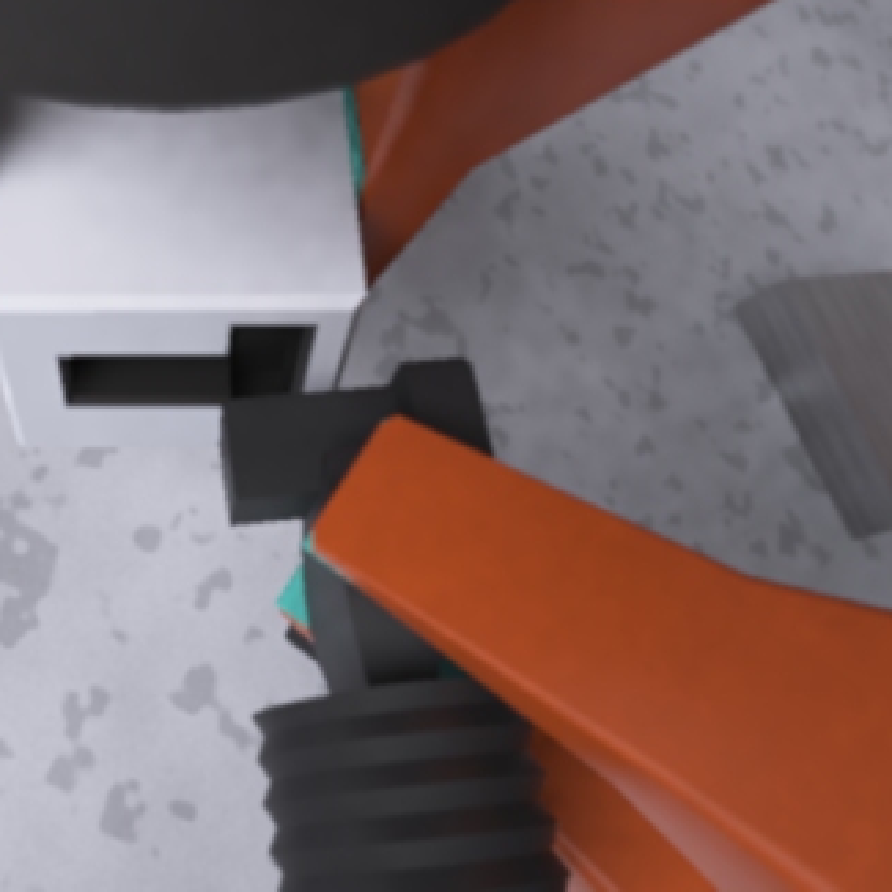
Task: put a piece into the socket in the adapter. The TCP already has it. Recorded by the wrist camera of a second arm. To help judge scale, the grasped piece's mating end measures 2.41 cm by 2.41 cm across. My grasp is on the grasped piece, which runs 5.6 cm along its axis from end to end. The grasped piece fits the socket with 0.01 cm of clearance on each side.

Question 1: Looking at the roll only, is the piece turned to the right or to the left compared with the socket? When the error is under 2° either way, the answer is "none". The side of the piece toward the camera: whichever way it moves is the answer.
none

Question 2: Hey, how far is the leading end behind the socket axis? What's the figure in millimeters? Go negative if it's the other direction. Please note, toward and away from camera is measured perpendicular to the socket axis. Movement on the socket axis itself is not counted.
2

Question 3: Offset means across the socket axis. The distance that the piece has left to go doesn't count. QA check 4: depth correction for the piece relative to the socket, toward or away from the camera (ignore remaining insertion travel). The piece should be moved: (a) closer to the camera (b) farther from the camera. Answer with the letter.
a

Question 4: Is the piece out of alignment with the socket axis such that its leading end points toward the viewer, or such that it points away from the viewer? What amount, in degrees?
Toward, 5°

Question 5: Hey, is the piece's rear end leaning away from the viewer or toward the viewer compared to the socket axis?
Away

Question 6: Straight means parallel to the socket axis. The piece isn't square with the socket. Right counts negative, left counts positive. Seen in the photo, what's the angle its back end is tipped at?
-5°

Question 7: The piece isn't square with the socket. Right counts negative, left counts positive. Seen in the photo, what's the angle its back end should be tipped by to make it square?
5°
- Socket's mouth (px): [182, 382]
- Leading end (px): [331, 406]
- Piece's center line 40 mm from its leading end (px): [408, 829]
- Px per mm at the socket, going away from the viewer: 4.1
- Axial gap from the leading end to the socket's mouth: 3 mm
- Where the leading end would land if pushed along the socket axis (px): [329, 383]
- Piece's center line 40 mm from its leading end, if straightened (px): [370, 829]
